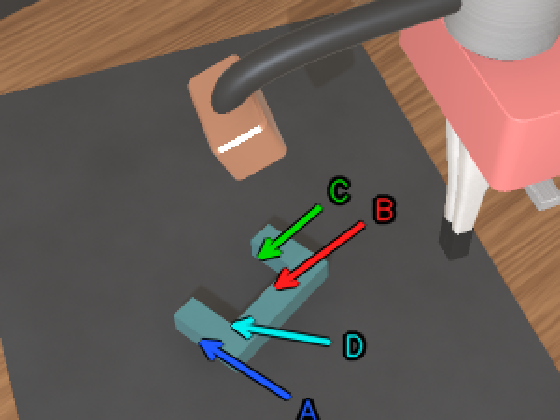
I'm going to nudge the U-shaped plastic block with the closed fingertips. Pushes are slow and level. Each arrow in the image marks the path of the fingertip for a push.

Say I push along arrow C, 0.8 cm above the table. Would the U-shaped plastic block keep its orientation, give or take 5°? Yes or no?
No
